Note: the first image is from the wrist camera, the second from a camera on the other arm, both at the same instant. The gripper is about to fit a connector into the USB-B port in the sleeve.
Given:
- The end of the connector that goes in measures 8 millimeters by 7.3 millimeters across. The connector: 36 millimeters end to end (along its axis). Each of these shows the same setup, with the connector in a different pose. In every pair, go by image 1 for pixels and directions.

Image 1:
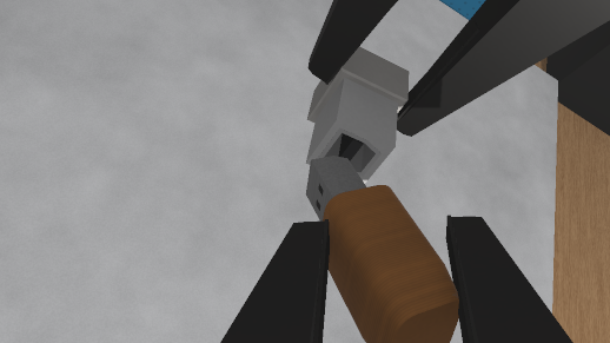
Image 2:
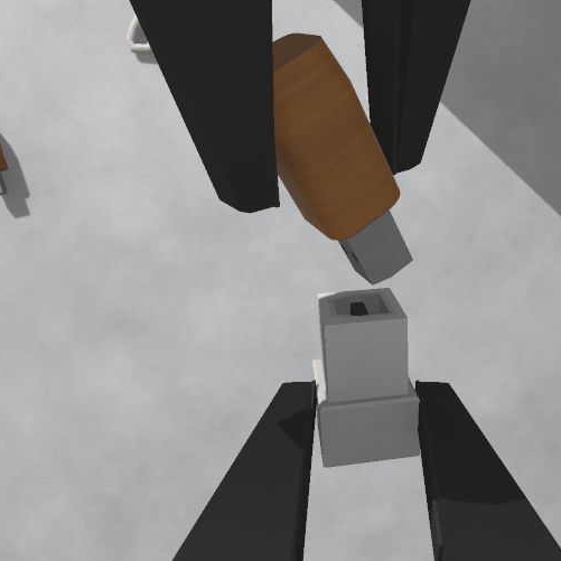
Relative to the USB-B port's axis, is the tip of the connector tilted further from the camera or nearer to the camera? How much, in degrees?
Further, 8°

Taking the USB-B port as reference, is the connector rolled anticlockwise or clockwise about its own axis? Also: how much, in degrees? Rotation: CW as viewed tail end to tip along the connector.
Anticlockwise, 18°

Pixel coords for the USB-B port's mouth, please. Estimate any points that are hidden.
(349, 155)

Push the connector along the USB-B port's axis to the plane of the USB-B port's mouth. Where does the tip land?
(331, 148)

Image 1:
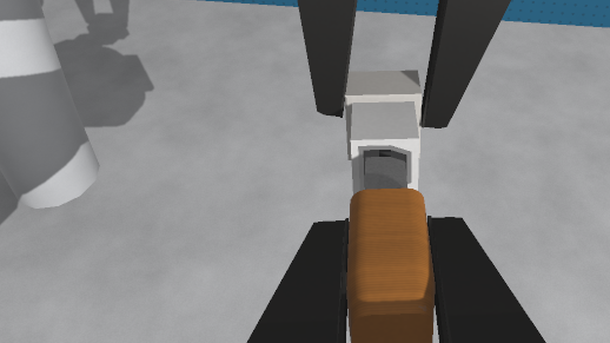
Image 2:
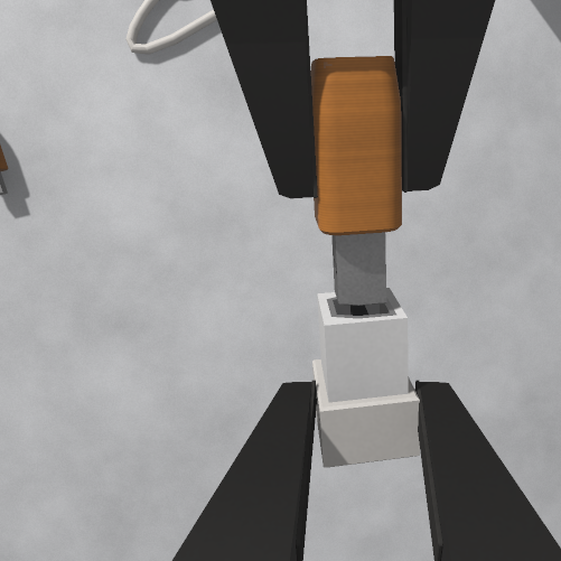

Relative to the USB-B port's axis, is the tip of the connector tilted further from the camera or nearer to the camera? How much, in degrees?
0°

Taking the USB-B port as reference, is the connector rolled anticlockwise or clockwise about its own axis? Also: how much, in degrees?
0°

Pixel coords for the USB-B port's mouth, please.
(385, 168)

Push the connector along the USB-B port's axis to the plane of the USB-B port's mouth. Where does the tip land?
(385, 168)

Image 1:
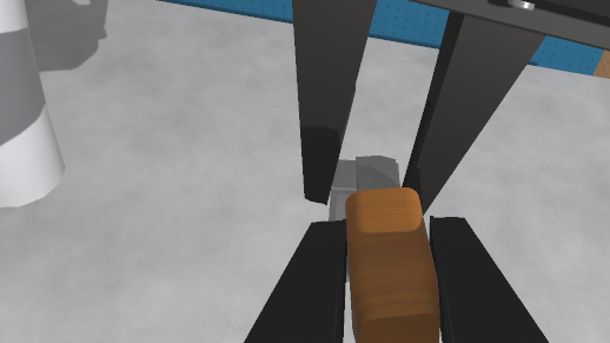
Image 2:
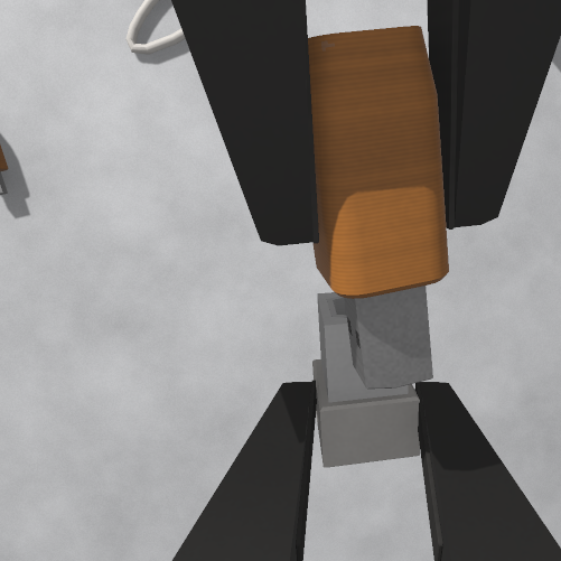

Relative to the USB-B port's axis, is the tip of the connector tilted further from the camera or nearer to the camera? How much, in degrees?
Nearer, 1°

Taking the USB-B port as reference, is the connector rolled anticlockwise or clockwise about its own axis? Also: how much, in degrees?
Anticlockwise, 7°

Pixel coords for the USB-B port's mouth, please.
(362, 260)

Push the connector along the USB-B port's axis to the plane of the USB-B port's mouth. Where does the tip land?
(375, 164)

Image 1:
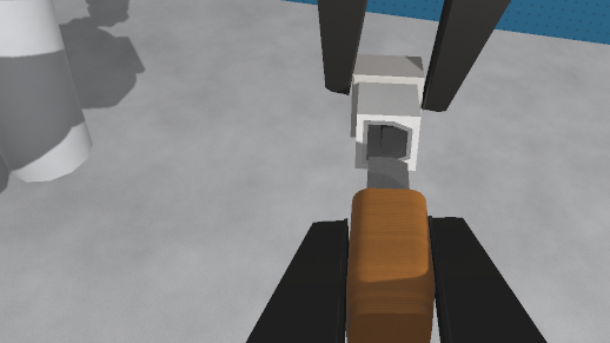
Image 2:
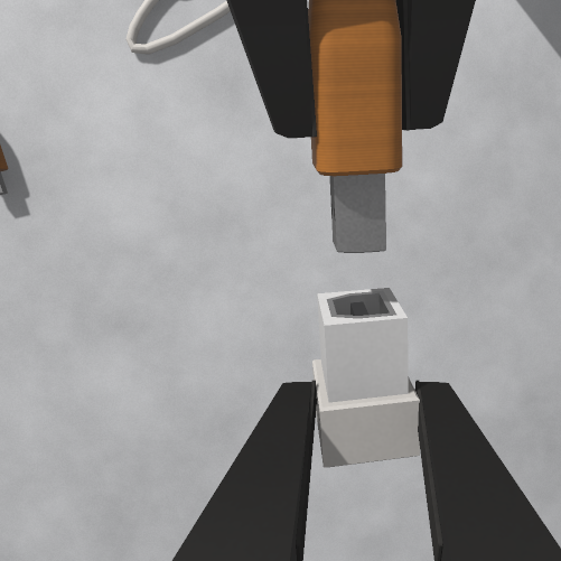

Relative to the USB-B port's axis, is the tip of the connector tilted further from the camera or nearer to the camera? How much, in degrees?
0°

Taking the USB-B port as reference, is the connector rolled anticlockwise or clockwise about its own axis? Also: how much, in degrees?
0°

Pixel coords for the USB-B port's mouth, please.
(387, 143)

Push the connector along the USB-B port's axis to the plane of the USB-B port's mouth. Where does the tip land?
(386, 143)

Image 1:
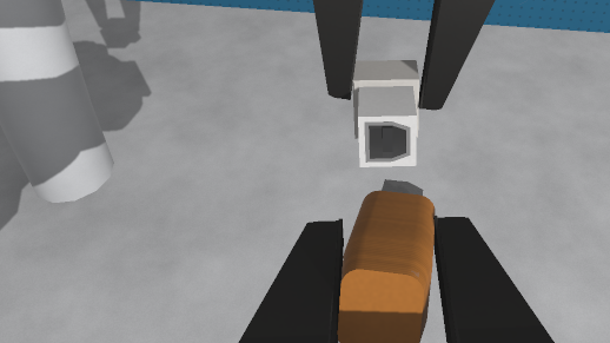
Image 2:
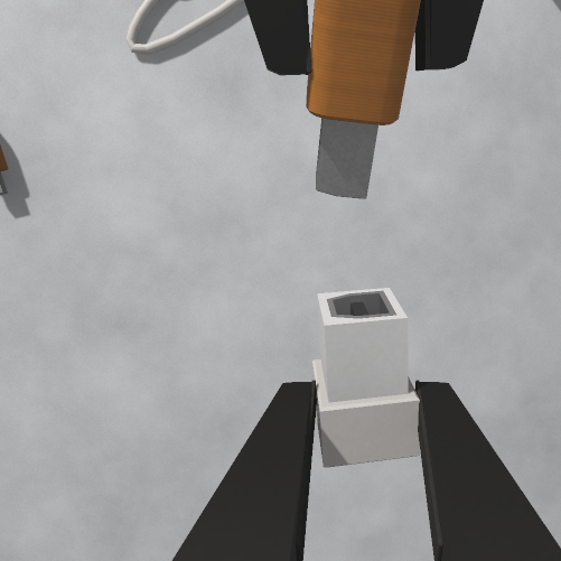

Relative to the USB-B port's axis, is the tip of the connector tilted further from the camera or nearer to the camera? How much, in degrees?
Further, 18°

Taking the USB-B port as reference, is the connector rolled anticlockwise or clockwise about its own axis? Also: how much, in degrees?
Clockwise, 4°

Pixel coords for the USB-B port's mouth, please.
(387, 142)

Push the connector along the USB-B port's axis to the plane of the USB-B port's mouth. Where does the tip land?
(398, 141)
